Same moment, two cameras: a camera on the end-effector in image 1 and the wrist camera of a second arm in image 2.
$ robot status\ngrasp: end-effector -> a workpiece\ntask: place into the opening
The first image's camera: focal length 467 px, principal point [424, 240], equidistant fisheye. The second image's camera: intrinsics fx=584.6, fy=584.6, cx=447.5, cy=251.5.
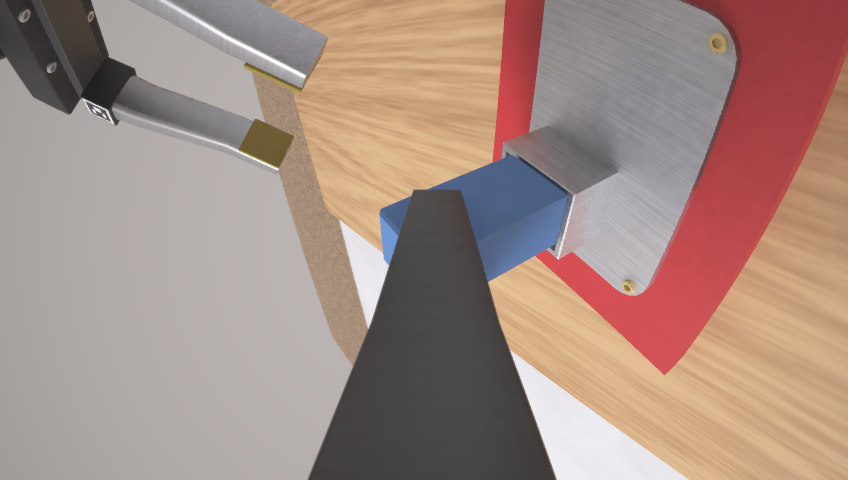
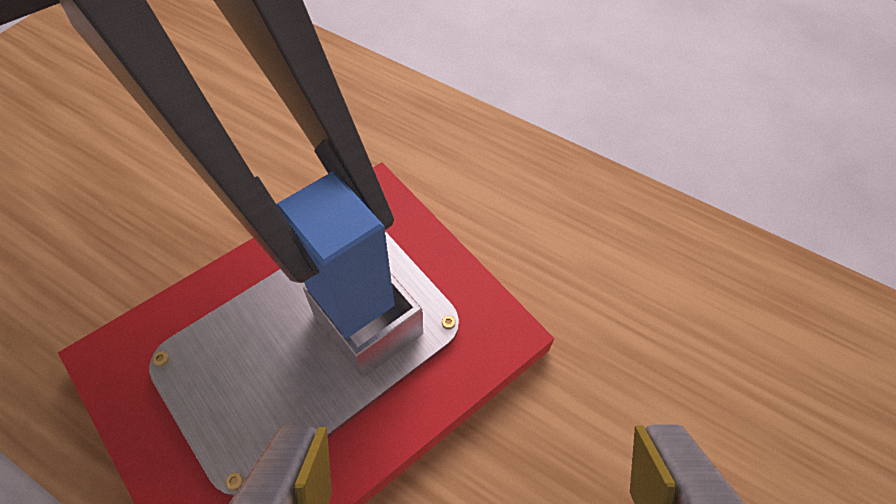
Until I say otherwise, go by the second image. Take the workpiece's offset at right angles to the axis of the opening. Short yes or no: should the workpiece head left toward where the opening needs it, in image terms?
No
